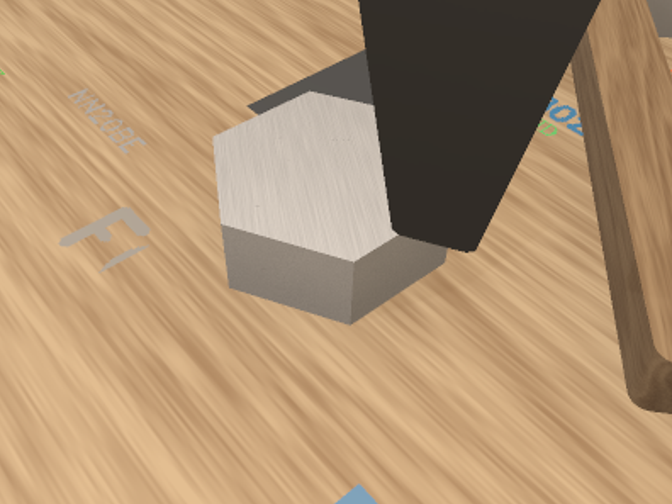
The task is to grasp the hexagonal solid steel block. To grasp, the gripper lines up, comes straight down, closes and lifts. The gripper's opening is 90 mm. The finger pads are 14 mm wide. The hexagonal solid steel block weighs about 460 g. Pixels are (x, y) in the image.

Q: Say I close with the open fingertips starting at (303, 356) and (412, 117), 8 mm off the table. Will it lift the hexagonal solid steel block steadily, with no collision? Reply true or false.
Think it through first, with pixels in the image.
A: Way in: clear.
The fingers overlap it by 15 mm from their tips.
Width at the pads: 54 mm
Once gripped, the pads press on it head-on.
Weight: about 460 g
Center of mass: (328, 199), 10 mm horizontally from the middle of where it's gripped
The pads can hold that.
Answer: true
